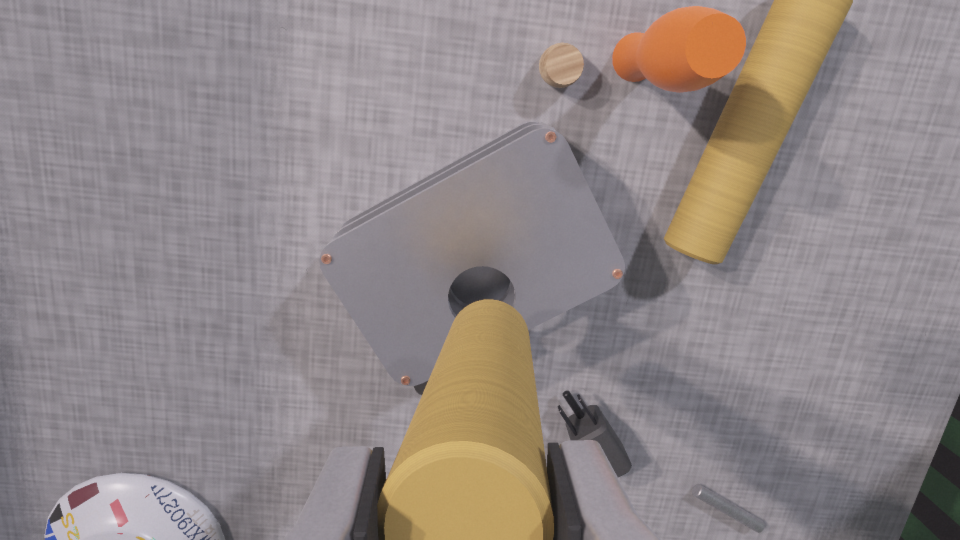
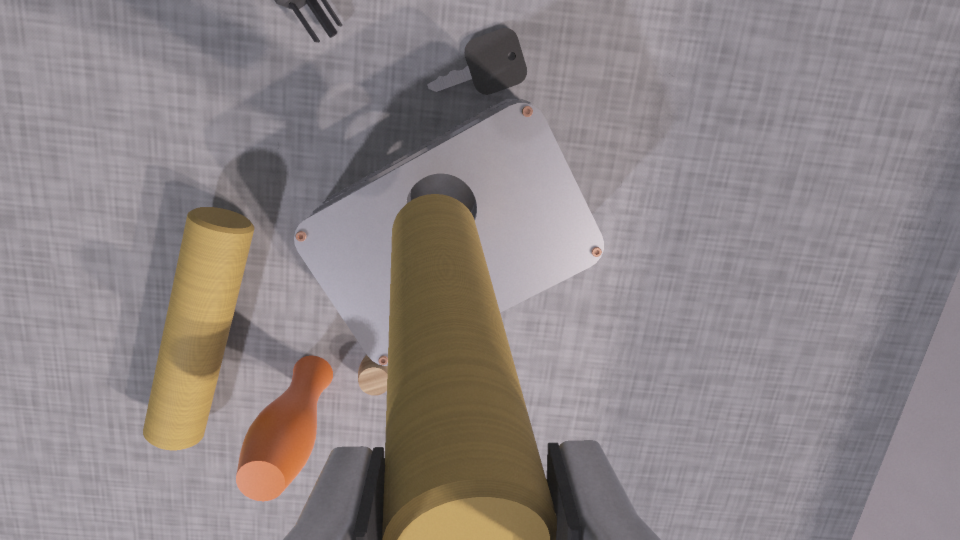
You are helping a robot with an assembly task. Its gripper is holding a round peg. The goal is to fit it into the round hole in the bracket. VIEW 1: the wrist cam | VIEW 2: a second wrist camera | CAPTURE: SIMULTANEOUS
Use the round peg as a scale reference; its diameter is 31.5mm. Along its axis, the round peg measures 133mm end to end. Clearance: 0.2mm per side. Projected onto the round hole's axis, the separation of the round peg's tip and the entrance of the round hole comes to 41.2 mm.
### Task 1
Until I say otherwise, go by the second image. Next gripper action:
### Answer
Swing the round peg's tail end 5° to the left and 10° toward the top of the picture, pivoting on its tip. Move the round peg 1 mm to the right and 1 mm toward the bottom of the picture. Then guide it straight in.
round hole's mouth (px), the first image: (481, 298)
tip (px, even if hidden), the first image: (489, 337)
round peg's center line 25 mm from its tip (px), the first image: (487, 354)
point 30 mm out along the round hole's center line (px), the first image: (484, 324)
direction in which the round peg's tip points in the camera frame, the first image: [0.06, -0.13, 0.99]
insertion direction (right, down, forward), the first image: [-0.03, -0.30, 0.95]
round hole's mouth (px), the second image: (441, 209)
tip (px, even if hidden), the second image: (434, 231)
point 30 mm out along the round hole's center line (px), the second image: (439, 226)
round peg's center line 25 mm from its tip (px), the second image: (438, 262)
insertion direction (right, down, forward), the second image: [-0.03, -0.32, 0.95]
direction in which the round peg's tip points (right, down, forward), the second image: [-0.11, -0.47, 0.87]
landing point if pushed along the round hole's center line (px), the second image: (437, 207)
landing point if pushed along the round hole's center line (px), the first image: (485, 300)
